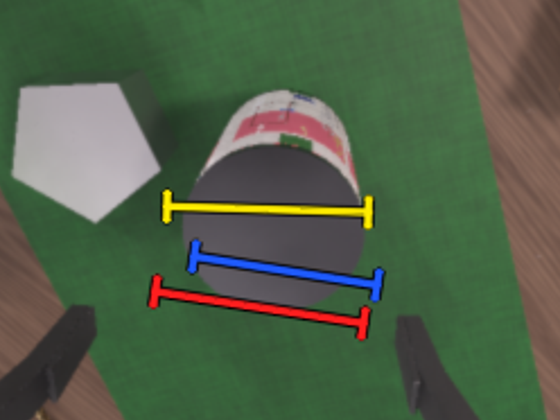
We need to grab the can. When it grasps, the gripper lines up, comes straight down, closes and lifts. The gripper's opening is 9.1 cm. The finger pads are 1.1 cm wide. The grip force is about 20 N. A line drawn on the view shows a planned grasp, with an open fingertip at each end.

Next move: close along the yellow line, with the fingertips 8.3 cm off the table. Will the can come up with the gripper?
Yes
